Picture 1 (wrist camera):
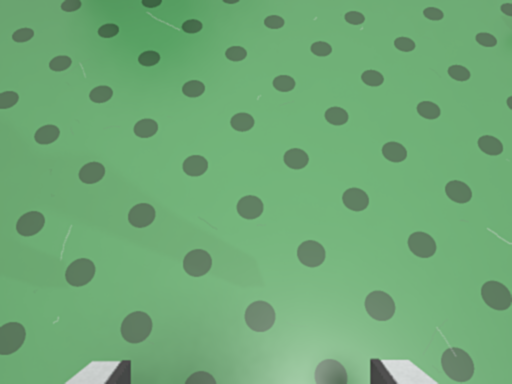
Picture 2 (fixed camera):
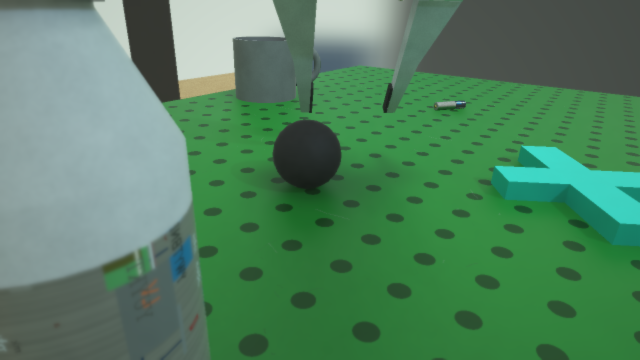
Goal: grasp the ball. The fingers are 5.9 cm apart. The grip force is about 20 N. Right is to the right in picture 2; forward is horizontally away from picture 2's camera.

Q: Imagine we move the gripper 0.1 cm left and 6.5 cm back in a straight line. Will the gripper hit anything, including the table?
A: Yes.
